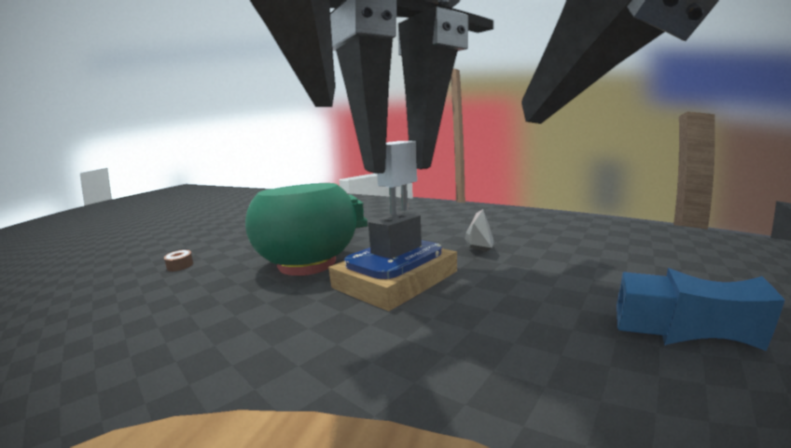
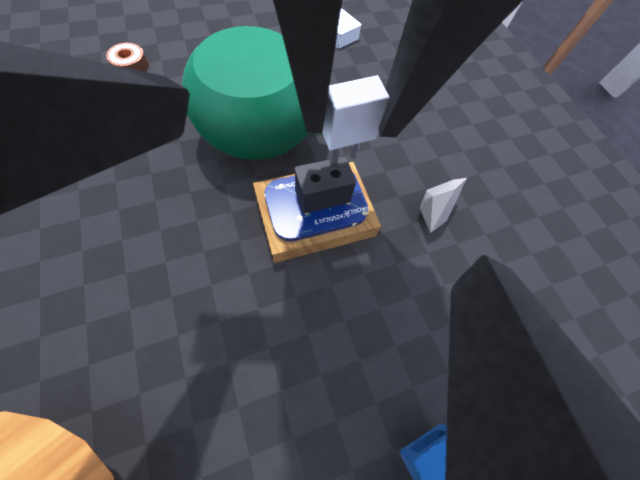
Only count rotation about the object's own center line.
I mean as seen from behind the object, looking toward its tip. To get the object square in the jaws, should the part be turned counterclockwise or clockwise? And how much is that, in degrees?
19 degrees clockwise
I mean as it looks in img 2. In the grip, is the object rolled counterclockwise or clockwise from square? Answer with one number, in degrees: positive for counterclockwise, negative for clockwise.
19
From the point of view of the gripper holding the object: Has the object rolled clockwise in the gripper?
No
